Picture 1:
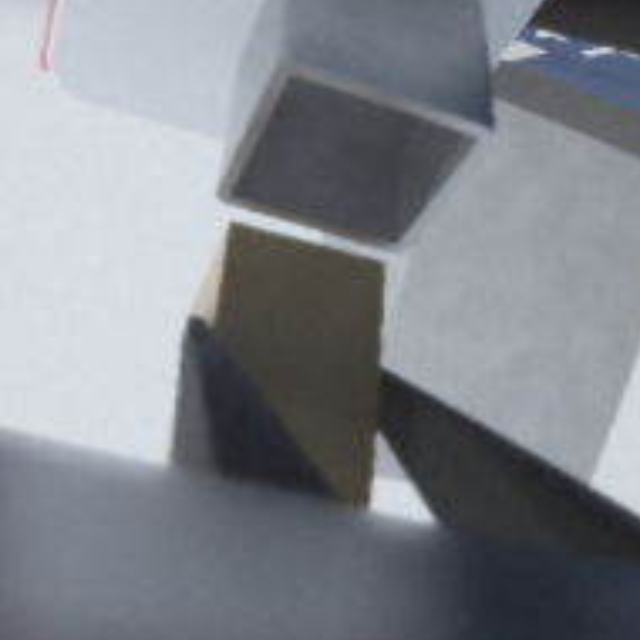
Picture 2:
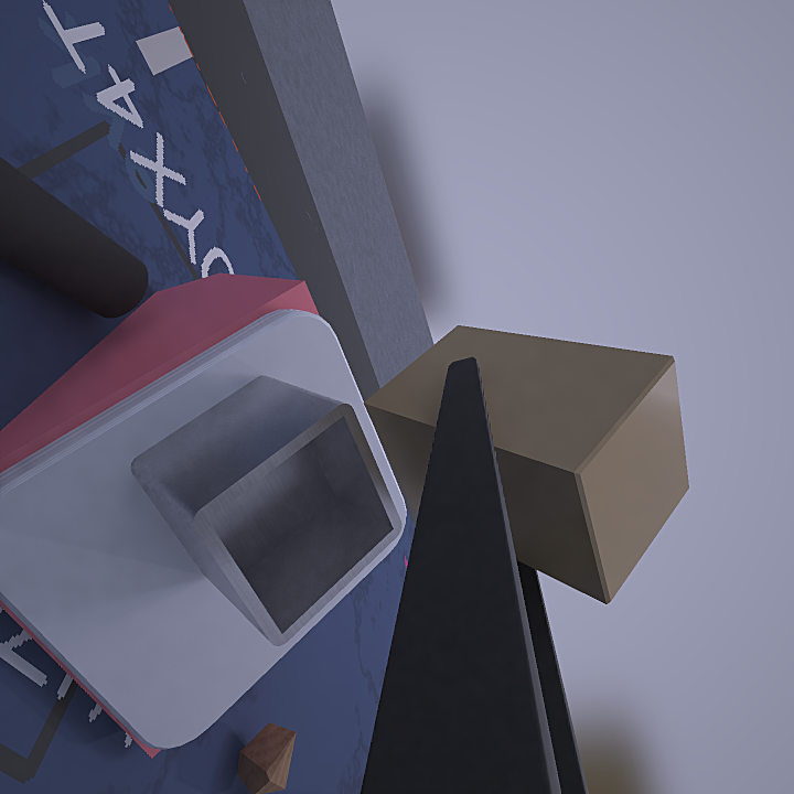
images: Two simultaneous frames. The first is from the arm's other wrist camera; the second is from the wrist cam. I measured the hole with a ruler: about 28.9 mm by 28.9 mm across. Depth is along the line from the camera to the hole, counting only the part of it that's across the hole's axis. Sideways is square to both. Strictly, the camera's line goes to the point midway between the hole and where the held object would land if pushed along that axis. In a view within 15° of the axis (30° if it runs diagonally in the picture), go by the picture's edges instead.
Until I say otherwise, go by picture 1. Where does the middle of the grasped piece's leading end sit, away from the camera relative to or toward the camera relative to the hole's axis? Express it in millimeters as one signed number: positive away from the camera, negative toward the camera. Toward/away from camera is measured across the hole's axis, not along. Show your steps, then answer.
Picture 1: leading end at (284, 281), hole at (349, 167)
Picture 2: leading end at (432, 416), hole at (312, 524)
Let g be the gap along the axis, d the offset away from picture 1's camera, and s the offset to the right in picture 1
s ≈ -8.9 mm
In picture 1 it looks 20.7 mm out along the axis: 0.76 g + 0.65 d + 0.03 s = 20.7
In picture 2 it looks -31.1 mm across the axis (down is positive): -1.0 d - 0.07 s = -31.1
Solving: g = 0.5 mm, d = 31.7 mm
=> 31.7

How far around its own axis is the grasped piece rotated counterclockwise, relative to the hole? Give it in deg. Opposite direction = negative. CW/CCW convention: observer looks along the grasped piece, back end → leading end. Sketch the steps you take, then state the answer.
Across its leading end, its midline runs from (213, 262) to (354, 299)
Matched to the hole, that would run from (213, 261) to (353, 300)
So it's rolled about 2° counterclockwise
=> 2

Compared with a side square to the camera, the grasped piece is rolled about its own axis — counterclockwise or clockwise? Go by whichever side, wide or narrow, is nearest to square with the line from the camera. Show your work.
Across its leading end, its midline runs from (213, 262) to (354, 299)
Square to the camera, that would run from (210, 272) to (358, 289)
So it's rolled about 14° clockwise
=> Clockwise

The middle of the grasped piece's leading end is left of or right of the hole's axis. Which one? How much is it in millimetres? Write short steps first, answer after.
Leading end at (284, 281), hole at (349, 167)
Gap along the axis ≈ 0.1 mm
Pushed straight in, it lands at (284, 280)
Its miss has a component of 54.3 px left
Scale that way ≈ 6.13 px/mm
Offset = 54.3 / 6.13 = 8.9 mm
=> Left, 8.9 mm
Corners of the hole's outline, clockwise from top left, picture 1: (290, 74), (480, 138), (396, 245), (230, 195)
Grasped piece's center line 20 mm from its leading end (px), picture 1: (273, 380)
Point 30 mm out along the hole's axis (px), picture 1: (337, 340)
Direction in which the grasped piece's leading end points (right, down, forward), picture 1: [0.18, -0.86, 0.49]
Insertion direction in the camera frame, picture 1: [0.18, -0.86, 0.49]
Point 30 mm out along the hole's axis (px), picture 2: (428, 599)
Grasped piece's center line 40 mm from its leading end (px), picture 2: (611, 472)
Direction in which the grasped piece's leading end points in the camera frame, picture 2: [-0.66, -0.19, 0.73]
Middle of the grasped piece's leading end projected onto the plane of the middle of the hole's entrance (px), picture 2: (432, 416)
